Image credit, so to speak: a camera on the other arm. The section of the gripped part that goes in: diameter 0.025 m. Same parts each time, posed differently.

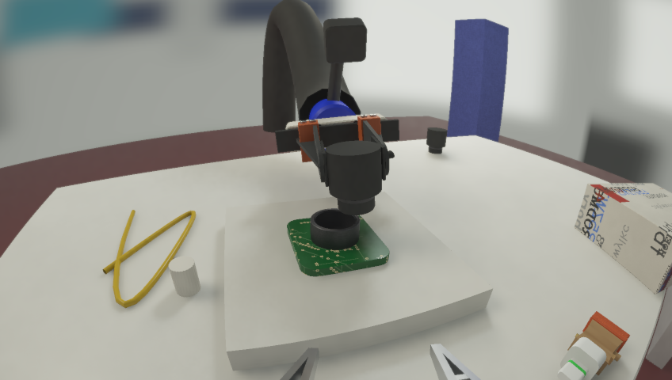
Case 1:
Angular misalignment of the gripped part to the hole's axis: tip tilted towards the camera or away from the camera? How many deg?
1 degree away

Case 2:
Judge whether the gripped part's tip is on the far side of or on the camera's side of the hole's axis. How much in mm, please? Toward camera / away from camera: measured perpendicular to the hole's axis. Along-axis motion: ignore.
3.4 mm to the far side

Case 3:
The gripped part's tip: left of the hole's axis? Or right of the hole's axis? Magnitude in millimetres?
14.0 mm right
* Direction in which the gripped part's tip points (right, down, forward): [0.08, 0.92, 0.38]
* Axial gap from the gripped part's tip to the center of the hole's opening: 7.7 mm

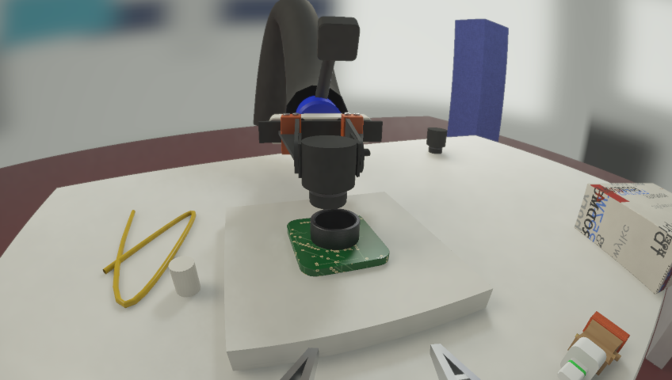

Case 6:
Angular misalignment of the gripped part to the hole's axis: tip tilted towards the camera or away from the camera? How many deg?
0 degrees

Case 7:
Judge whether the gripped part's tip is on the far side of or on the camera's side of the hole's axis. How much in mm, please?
3.3 mm to the far side

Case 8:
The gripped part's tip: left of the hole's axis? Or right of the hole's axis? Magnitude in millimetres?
5.1 mm left
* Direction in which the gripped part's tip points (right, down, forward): [-0.02, 0.93, 0.37]
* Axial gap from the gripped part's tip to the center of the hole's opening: 10.9 mm

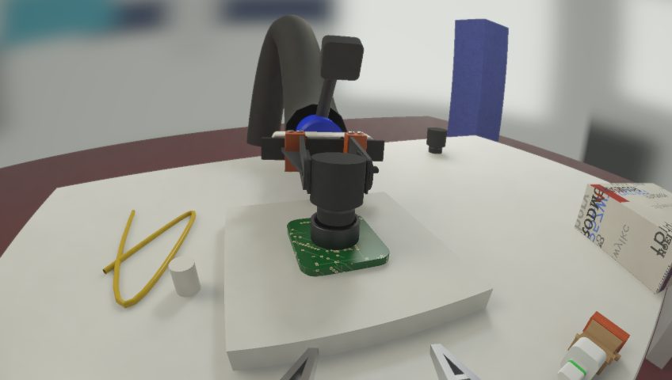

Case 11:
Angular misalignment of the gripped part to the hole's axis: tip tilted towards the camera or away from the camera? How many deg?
4 degrees towards

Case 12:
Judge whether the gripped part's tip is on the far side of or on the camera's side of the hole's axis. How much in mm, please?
2.2 mm to the camera's side

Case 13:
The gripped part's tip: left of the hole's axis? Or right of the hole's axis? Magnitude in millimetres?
0.2 mm right
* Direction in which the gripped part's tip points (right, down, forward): [-0.05, 0.95, 0.30]
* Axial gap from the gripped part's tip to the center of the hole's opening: 1.1 mm

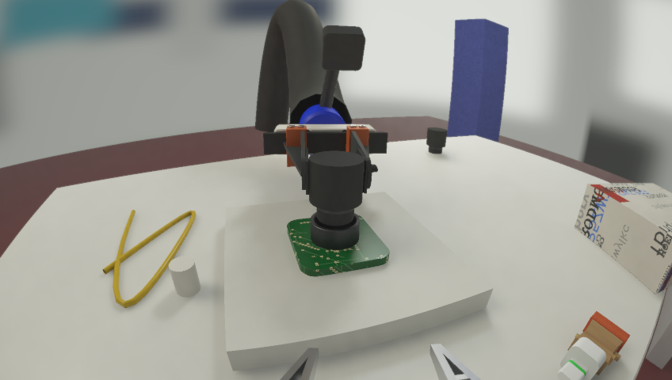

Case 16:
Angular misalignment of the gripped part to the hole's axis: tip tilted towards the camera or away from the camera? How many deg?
0 degrees

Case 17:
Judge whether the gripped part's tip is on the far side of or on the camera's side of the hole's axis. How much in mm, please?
0.0 mm

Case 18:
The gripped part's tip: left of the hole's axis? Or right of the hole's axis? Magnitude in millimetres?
0.0 mm
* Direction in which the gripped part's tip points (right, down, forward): [-0.02, 0.93, 0.37]
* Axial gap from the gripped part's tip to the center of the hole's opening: 1.0 mm

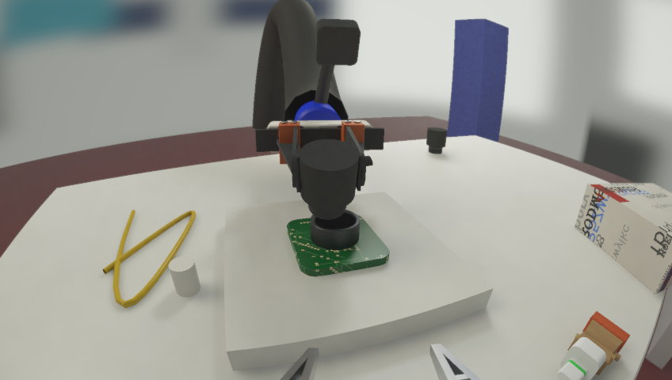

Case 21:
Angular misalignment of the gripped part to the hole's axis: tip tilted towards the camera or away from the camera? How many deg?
16 degrees away

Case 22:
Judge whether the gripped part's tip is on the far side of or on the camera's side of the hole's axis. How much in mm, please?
0.3 mm to the camera's side

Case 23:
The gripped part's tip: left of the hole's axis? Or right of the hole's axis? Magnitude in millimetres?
5.5 mm left
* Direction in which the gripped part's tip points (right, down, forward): [-0.04, 0.79, 0.62]
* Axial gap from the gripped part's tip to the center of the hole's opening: 8.7 mm

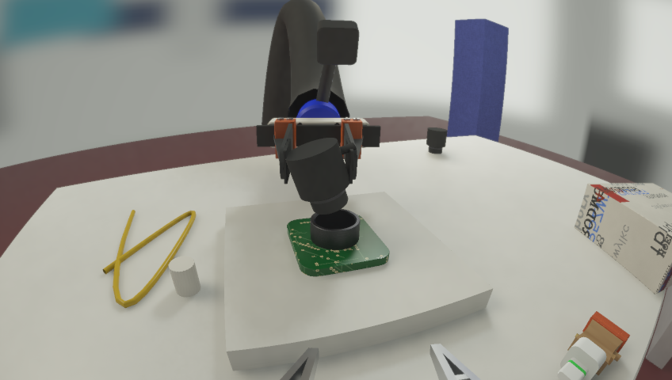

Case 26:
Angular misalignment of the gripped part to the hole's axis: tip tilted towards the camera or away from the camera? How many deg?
3 degrees away

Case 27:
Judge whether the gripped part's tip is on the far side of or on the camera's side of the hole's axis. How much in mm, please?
3.6 mm to the far side

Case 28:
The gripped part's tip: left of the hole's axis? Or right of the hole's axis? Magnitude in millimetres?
3.2 mm left
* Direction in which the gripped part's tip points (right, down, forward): [0.30, 0.87, 0.39]
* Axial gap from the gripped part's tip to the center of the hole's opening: 8.6 mm

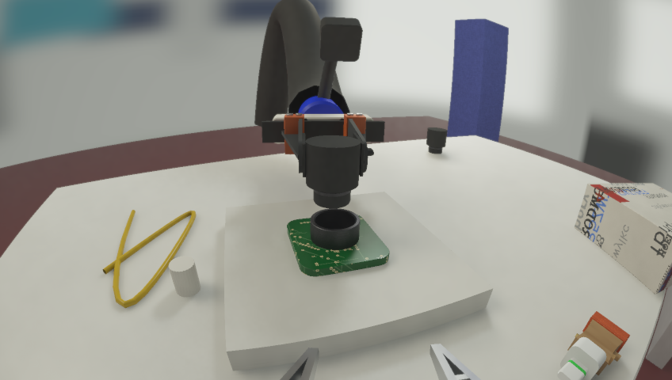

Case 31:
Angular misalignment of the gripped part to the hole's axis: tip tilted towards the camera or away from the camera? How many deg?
0 degrees

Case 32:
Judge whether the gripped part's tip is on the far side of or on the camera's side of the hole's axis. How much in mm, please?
5.8 mm to the far side

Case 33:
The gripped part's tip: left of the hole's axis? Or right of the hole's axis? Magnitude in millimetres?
2.5 mm left
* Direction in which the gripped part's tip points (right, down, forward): [-0.02, 0.93, 0.37]
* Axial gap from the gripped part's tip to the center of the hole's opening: 10.4 mm
